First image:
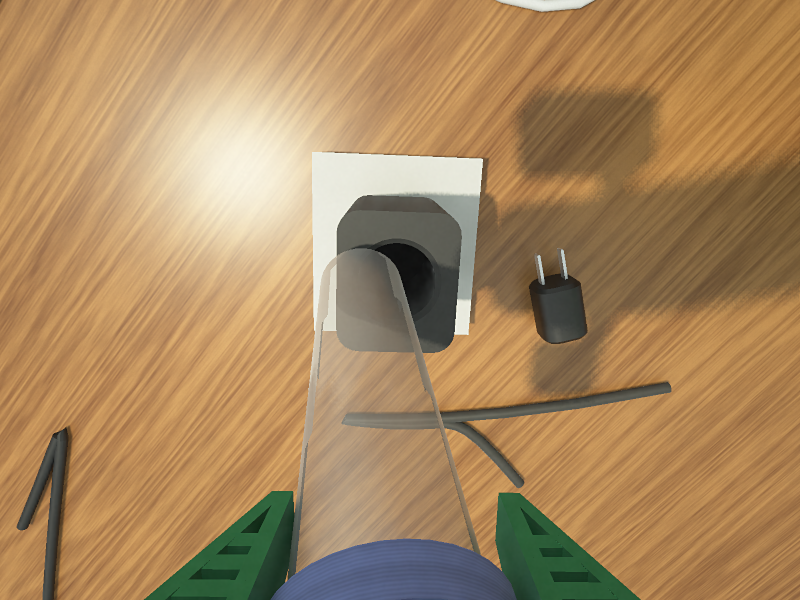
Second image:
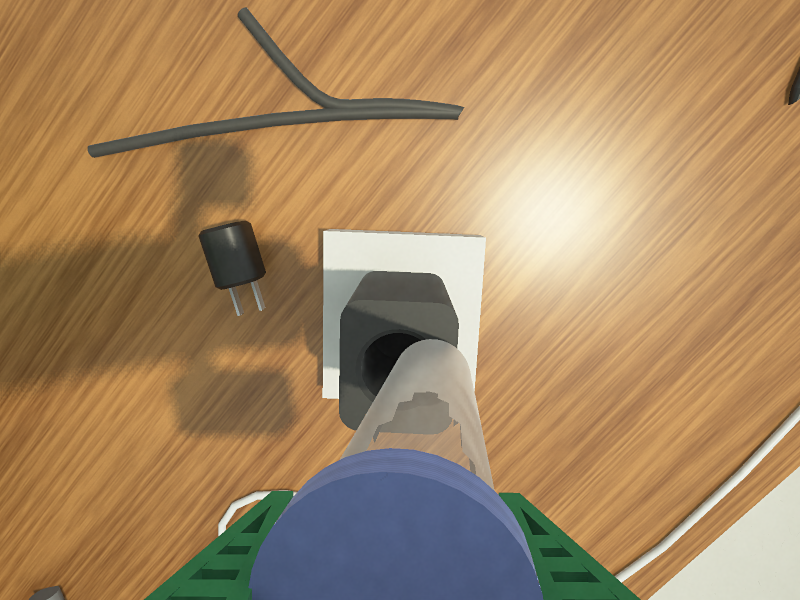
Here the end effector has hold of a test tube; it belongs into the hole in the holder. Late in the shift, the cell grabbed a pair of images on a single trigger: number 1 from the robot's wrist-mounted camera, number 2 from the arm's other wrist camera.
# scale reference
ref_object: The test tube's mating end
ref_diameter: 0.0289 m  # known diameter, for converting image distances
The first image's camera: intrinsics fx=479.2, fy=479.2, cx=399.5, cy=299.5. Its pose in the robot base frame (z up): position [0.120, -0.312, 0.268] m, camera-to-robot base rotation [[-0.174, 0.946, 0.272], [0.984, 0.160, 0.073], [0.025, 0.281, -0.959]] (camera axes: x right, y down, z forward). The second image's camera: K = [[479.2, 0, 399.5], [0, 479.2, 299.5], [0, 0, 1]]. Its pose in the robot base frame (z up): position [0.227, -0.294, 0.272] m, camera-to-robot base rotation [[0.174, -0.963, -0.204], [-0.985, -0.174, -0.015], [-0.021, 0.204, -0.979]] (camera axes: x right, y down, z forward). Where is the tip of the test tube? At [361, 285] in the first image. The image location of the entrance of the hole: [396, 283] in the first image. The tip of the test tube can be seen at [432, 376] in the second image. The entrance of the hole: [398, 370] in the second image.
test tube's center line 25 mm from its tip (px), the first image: [363, 316]
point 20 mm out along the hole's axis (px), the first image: [397, 298]
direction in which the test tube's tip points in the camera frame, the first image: [-0.11, -0.41, 0.90]
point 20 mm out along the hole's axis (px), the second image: [396, 390]
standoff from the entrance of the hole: 5.0 mm
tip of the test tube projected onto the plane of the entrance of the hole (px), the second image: [431, 372]
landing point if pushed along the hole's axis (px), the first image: [361, 282]
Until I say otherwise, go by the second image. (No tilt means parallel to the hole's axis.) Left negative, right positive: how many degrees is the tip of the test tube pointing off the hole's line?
4.5°
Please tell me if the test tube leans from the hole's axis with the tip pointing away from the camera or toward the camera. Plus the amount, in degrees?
8.4° away
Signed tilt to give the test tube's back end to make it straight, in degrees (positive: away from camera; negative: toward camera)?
+8.4°
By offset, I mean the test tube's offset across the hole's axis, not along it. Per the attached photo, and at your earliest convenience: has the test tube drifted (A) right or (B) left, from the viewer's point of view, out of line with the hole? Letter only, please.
A
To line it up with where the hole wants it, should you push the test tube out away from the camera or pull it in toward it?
Pull in
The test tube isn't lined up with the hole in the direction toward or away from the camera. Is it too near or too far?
Too far
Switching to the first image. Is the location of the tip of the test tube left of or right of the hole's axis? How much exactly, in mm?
12.9 mm left
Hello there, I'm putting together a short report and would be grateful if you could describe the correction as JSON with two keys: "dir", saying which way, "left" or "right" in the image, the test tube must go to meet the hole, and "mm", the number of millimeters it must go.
{"dir": "right", "mm": 12.9}
